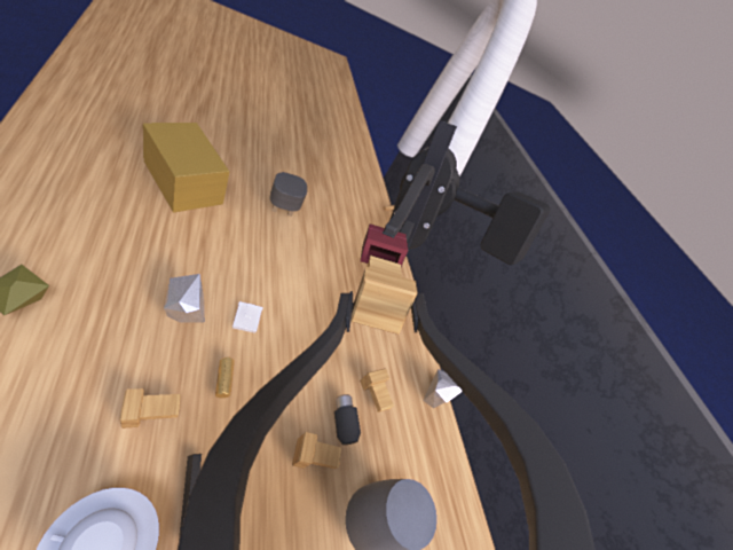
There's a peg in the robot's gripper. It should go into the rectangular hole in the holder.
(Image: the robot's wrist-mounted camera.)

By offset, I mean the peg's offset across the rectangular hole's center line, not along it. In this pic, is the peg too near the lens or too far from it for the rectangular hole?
Too far

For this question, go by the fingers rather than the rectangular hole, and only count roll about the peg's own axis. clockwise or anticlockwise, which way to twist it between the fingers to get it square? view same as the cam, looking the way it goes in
anticlockwise

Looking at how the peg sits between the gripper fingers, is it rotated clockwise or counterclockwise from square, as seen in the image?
Clockwise
